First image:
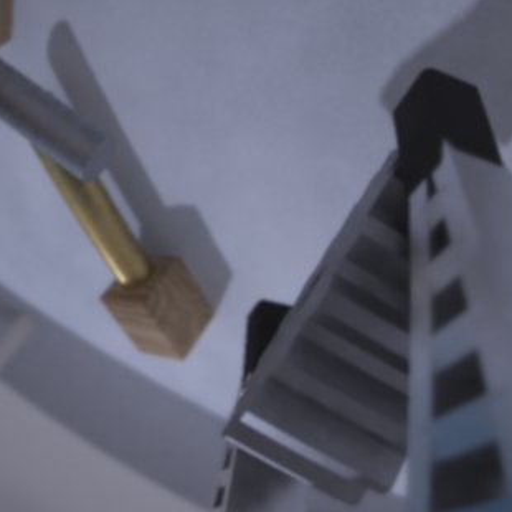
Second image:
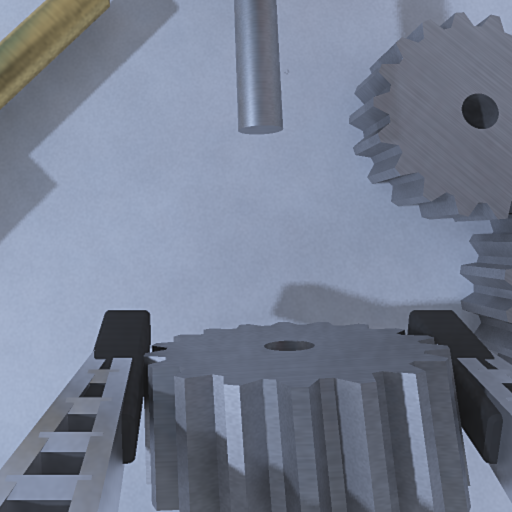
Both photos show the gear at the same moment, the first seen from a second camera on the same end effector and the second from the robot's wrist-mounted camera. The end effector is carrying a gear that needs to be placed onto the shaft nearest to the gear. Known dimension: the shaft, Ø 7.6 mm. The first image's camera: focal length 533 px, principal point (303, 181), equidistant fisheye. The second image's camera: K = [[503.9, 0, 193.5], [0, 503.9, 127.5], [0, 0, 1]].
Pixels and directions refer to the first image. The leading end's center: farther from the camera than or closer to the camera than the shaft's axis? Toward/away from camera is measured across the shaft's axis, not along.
closer

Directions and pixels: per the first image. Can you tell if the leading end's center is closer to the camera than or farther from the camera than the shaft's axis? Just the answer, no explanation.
closer

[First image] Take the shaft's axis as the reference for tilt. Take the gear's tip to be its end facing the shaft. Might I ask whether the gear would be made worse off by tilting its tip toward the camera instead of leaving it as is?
No
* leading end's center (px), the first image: (311, 287)
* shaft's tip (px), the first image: (99, 160)
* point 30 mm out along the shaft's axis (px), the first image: (277, 278)
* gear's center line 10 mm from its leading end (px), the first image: (376, 325)
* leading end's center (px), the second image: (289, 345)
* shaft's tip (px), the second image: (260, 130)
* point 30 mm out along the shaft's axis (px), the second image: (268, 315)
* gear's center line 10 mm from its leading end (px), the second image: (295, 416)
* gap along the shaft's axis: 34.4 mm
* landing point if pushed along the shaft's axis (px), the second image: (278, 129)
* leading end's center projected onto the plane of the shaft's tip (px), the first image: (99, 147)

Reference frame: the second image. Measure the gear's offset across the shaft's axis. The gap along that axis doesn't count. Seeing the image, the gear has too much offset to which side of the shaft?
The right

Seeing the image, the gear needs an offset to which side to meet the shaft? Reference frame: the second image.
The left
